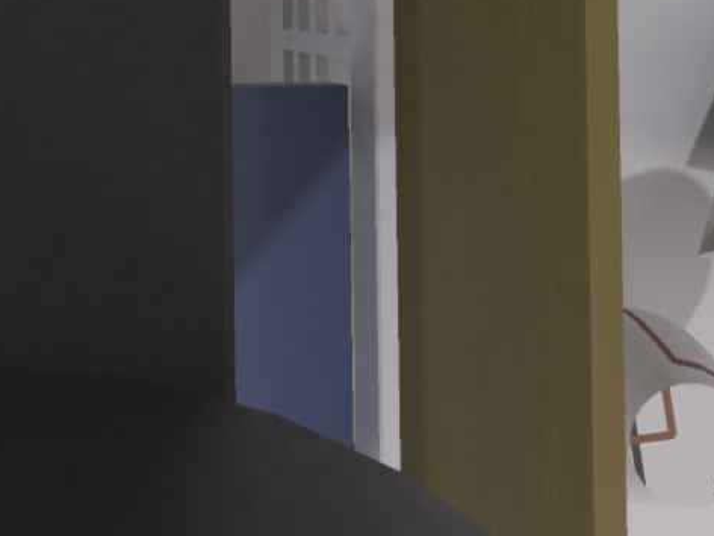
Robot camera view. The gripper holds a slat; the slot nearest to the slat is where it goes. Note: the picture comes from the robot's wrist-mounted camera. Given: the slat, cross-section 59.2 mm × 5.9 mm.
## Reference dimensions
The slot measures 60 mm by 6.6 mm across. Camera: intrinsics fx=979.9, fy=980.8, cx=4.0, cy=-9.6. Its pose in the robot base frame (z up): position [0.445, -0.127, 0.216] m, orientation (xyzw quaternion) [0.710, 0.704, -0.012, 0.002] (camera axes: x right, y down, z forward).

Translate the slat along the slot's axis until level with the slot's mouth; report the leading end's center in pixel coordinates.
(346, 280)
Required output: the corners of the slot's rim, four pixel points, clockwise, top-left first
(335, 57), (350, 60), (356, 469), (341, 448)
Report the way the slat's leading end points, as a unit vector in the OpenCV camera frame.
[1.00, -0.01, -0.02]
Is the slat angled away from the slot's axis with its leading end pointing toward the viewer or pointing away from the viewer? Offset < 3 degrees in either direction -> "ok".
ok
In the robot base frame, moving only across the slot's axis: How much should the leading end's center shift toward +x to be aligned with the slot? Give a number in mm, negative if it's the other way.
-3.4
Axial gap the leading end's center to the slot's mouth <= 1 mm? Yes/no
yes
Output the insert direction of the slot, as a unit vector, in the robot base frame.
[0.00, 1.00, 0.00]
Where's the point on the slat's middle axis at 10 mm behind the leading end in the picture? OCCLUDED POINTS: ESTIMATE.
(278, 281)
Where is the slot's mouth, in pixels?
(345, 258)
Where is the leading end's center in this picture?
(345, 280)
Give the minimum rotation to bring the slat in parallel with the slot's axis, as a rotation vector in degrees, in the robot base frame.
[0, 0, 0]
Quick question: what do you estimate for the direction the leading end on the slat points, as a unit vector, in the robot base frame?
[0.00, 1.00, 0.00]
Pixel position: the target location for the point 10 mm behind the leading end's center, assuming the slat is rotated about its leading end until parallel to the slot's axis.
(278, 281)
